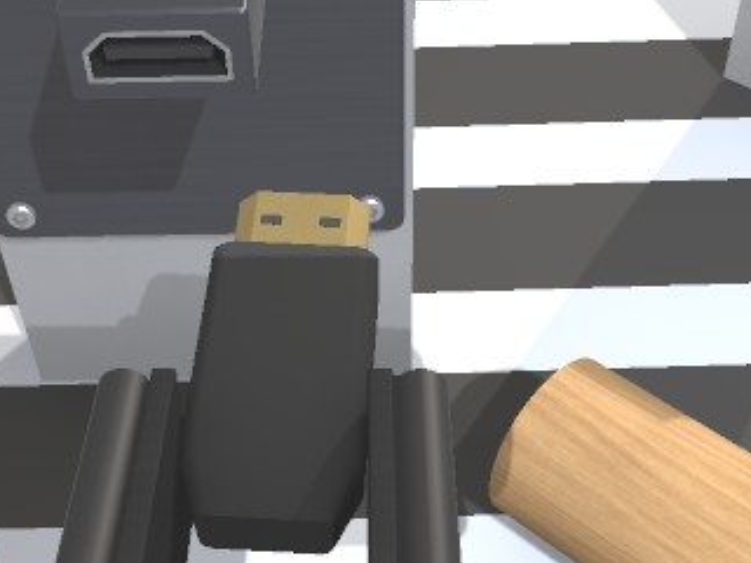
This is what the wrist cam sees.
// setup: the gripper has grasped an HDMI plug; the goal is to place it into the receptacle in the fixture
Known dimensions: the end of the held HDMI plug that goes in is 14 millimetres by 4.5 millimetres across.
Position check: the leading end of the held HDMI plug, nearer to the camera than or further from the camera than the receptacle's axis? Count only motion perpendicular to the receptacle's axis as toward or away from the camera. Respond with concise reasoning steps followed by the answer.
Tip at (305, 206), receptacle at (157, 56)
Gap along the axis ≈ 7.7 mm
Pushed straight in, it lands at (307, 163)
Its miss has a component of 83.0 px further from the camera
Scale that way ≈ 7.87 px/mm
Offset = 83.0 / 7.87 = 10.5 mm
Answer: Further
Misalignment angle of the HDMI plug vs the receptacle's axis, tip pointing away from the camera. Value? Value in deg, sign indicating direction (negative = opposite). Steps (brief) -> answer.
If it were straight, the HDMI plug would be seen about 38° from end-on
It's seen about 46° from end-on
Its back end leans 46 - 38 = 8° further from the camera, so its tip points nearer to the camera
Answer: -8
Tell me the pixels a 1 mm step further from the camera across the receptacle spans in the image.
8.5
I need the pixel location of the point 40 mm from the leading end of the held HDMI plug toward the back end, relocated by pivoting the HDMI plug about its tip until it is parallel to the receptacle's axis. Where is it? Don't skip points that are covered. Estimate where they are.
(292, 496)
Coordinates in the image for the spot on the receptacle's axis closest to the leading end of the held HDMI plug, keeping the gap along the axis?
(148, 99)
